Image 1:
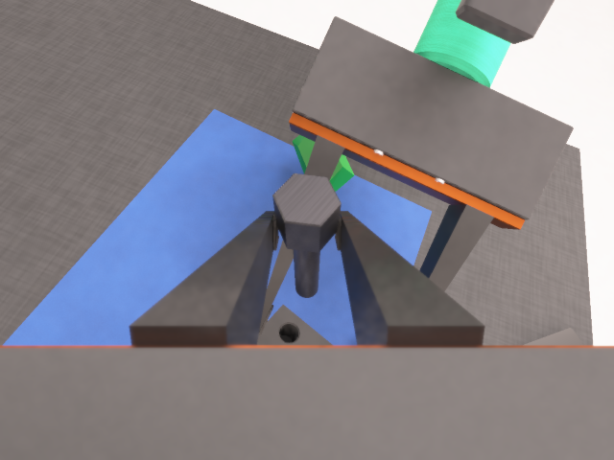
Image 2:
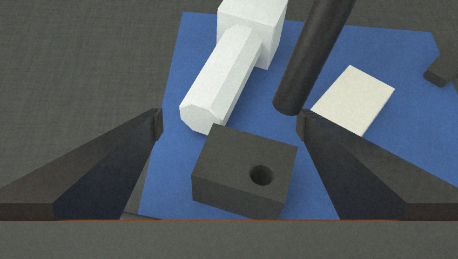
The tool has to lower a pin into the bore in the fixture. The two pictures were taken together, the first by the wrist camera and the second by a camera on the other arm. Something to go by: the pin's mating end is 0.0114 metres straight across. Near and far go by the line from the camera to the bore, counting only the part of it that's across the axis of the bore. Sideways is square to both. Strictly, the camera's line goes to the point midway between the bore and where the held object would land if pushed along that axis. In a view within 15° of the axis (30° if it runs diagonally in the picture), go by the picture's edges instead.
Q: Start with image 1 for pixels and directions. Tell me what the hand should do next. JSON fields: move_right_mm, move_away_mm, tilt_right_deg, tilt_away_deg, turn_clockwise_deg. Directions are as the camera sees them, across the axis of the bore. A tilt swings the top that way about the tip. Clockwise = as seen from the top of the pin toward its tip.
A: {"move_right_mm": 1.8, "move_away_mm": -2.6, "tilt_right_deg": 9, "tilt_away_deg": 7, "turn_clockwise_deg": 0}
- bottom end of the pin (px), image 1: (306, 287)
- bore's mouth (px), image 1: (289, 332)
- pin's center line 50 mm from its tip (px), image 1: (306, 239)
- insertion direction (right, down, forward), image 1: [-0.19, 0.53, 0.83]
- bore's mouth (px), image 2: (262, 174)
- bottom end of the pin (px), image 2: (286, 104)
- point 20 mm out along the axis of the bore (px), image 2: (267, 153)
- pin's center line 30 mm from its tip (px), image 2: (317, 37)
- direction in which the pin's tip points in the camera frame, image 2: [-0.22, 0.67, 0.71]
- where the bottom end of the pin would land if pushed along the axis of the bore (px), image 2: (265, 179)
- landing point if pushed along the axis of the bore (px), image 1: (288, 327)
